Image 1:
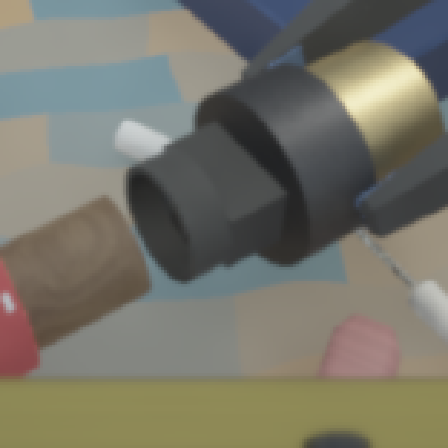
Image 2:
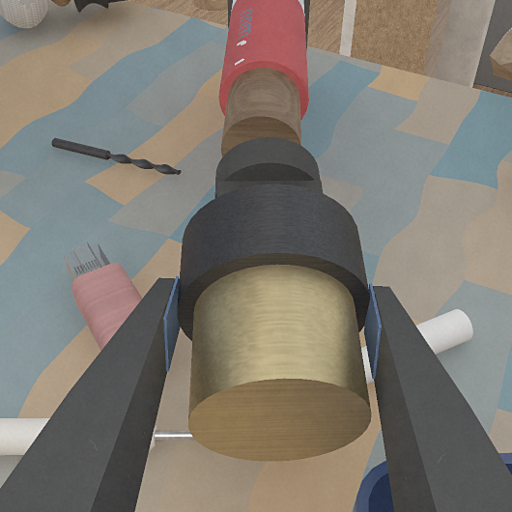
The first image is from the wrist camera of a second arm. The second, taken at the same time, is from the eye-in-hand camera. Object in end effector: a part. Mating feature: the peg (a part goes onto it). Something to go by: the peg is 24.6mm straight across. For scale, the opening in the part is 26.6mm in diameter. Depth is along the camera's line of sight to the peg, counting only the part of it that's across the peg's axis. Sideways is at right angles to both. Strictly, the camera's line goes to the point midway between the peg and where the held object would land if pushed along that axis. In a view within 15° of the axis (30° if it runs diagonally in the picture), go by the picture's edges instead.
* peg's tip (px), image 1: x=125, y=243
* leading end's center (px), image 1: x=157, y=224
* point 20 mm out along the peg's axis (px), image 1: x=197, y=207
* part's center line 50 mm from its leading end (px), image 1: x=315, y=145
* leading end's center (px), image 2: x=267, y=176
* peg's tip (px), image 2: x=261, y=150
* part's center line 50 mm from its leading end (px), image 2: x=274, y=318
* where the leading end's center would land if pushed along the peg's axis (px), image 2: x=268, y=156
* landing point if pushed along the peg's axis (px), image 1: x=121, y=242

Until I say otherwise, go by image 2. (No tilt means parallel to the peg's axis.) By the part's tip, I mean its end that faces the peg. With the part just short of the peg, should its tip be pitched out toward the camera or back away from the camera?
Back away from the camera

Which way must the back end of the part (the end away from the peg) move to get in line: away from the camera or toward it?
Toward it

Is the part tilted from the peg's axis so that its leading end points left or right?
left

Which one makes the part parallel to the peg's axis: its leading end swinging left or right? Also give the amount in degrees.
right, 3°

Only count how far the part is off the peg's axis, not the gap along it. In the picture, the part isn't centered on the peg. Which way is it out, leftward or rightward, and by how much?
Rightward, 2.1 mm

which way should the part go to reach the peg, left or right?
left

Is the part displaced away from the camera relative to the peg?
Yes

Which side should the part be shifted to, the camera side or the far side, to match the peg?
The camera side, 2.1 mm.

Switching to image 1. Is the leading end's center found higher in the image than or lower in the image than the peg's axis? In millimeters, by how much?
higher, 0.6 mm
